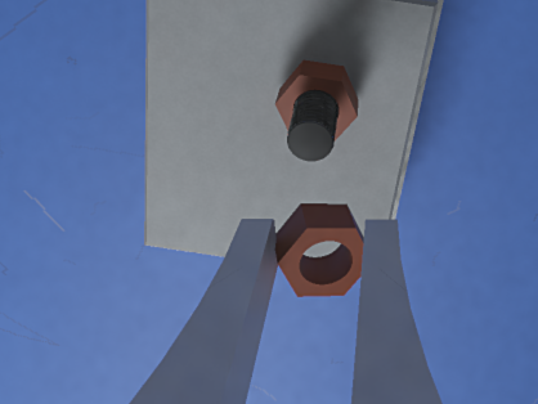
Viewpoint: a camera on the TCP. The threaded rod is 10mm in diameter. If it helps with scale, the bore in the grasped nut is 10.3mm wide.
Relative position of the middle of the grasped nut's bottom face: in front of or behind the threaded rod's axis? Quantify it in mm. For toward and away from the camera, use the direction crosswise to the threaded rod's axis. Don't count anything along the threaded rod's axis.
Behind, 14.2 mm
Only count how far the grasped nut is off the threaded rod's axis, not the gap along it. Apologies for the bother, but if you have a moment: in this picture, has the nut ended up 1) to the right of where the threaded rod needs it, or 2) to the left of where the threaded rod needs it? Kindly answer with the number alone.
1
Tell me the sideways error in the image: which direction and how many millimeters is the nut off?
Right, 4.7 mm
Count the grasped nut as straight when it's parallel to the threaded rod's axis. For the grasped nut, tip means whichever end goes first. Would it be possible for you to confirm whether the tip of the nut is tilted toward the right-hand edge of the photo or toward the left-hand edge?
It is tilted toward the left-hand edge.
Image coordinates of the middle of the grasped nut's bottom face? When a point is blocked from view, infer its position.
(318,236)
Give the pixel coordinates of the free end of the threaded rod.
(310,142)
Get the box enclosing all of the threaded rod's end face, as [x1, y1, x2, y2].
[286, 121, 333, 162]
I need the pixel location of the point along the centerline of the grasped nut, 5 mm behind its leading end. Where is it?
(322,251)
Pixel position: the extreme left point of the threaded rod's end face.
(286,138)
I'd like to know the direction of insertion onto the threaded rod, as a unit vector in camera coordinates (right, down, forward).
[0.06, -0.48, 0.88]
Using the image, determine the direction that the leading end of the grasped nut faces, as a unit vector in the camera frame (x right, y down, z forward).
[-0.19, -0.46, 0.87]
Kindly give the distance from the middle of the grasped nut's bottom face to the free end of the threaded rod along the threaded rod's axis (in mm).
11.8 mm
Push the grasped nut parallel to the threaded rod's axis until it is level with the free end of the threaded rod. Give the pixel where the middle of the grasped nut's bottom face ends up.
(323,202)
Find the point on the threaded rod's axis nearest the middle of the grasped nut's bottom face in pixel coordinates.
(304,173)
